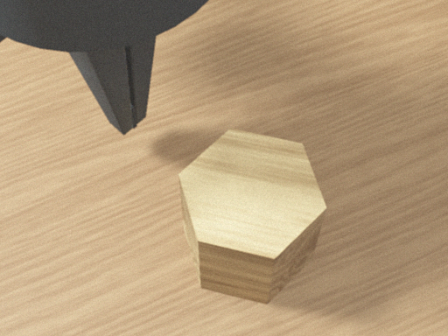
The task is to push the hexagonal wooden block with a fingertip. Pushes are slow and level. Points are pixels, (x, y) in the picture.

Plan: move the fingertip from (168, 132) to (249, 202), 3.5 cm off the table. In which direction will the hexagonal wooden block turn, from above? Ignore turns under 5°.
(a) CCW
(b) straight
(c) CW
b
